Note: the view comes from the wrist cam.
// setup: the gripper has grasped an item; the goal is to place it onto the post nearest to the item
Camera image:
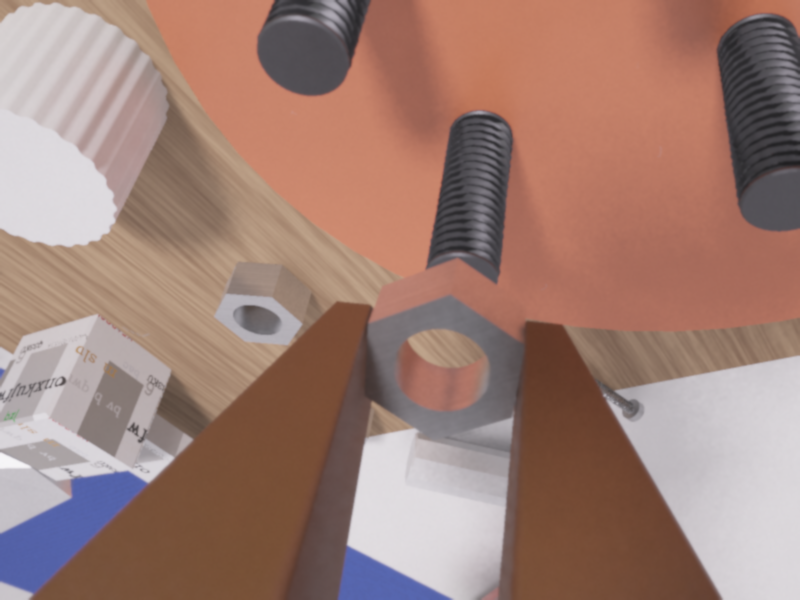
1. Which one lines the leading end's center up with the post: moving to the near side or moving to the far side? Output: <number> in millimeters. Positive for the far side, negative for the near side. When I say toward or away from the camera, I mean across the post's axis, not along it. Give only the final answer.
8.7

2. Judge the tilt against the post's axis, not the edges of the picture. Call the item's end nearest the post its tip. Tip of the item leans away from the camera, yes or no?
Yes

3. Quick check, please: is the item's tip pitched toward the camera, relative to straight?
No

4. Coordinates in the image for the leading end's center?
[449, 330]

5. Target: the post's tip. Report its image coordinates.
[461, 278]

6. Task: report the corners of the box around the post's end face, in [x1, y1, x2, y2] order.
[425, 254, 498, 301]

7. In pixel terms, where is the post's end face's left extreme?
[425, 273]

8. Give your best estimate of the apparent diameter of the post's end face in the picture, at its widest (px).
73 px

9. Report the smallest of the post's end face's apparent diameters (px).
46 px

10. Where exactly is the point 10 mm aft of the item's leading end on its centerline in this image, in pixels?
[441, 370]

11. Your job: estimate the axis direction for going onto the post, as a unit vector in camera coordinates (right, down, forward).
[0.15, -0.79, 0.60]

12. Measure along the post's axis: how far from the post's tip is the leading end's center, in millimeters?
16.3 mm

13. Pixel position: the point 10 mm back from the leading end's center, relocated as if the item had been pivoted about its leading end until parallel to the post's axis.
[440, 392]

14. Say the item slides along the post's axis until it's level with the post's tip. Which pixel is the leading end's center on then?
[462, 241]

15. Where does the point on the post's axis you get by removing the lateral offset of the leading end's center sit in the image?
[449, 365]
